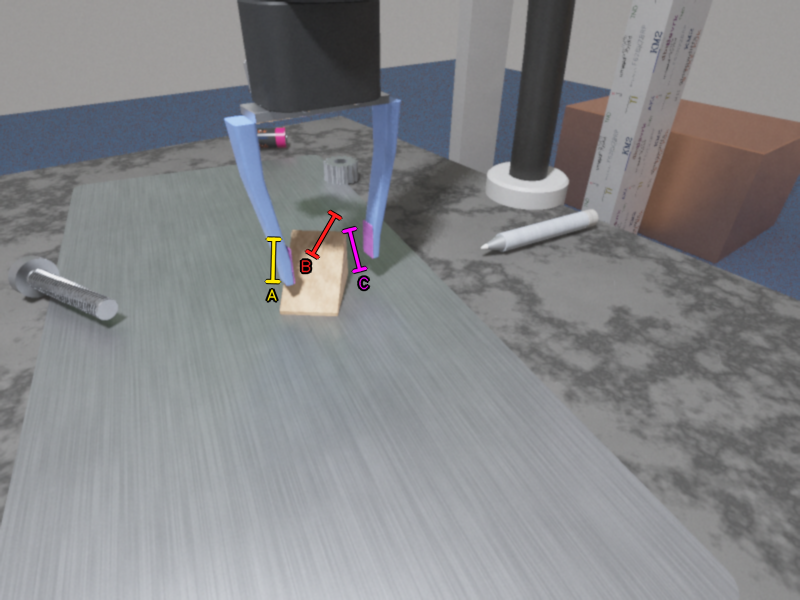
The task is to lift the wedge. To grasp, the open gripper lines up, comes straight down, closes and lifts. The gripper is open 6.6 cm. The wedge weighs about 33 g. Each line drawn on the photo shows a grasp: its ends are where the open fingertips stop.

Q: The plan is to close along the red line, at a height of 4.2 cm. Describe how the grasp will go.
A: The fingers miss it, and close on air.
